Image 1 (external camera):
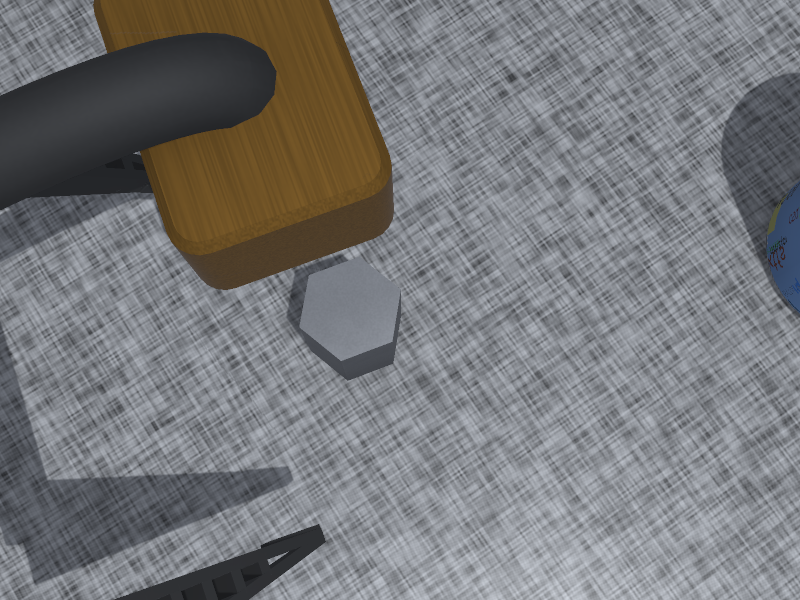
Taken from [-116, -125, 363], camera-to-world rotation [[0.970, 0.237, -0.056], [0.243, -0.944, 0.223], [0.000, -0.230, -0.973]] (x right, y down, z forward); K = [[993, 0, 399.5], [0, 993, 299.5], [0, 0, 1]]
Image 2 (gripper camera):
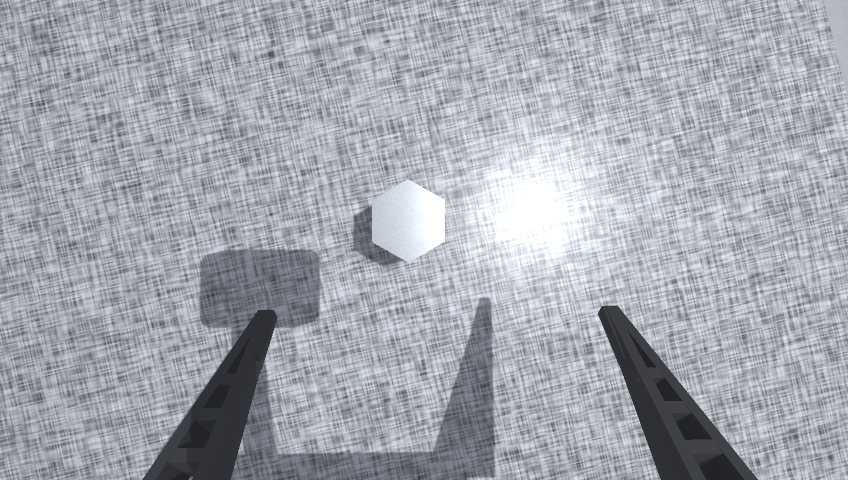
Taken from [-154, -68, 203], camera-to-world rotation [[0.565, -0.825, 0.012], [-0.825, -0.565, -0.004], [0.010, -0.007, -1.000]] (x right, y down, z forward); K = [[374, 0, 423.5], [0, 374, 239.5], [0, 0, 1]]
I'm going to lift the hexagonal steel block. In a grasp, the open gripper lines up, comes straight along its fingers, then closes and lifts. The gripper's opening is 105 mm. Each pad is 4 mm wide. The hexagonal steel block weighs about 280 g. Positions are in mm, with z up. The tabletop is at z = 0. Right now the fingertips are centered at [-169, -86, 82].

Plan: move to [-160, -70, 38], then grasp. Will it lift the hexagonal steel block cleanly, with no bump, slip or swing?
No.

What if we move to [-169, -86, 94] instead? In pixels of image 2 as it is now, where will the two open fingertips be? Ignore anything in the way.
[259, 322] and [620, 317]

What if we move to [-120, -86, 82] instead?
[362, 188] and [683, 185]

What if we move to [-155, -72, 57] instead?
[291, 251] and [560, 248]

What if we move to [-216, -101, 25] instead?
[292, 389] and [513, 386]

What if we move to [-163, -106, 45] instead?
[356, 311] and [604, 308]

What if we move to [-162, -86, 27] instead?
[330, 277] and [553, 275]

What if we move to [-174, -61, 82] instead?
[205, 281] and [529, 277]
